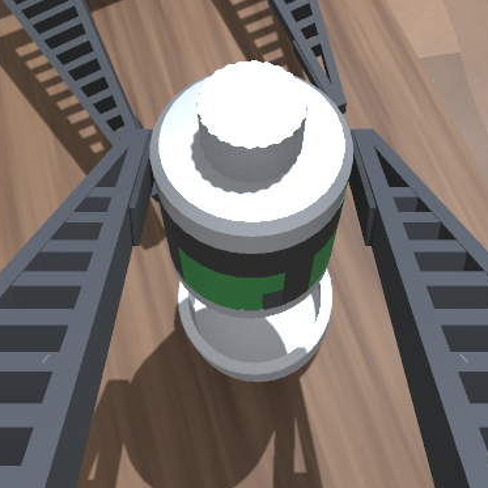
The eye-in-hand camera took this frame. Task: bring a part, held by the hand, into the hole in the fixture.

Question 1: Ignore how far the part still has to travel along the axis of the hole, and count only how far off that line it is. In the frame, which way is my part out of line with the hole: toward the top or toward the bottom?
bottom
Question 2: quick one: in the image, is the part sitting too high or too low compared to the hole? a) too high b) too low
b
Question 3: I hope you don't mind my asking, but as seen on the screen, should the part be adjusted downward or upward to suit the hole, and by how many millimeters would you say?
Upward, 1 mm
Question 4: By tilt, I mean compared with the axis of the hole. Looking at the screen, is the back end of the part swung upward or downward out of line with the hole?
upward
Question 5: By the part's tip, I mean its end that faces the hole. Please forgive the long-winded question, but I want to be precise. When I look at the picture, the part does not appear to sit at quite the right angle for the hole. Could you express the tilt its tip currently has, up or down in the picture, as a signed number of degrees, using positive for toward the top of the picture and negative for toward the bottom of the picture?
-8°
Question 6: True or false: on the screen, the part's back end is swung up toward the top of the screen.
True
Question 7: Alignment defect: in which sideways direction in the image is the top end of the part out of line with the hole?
Right
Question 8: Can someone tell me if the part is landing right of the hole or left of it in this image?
It's landing right of it.
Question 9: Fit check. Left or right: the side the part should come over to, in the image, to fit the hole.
Left
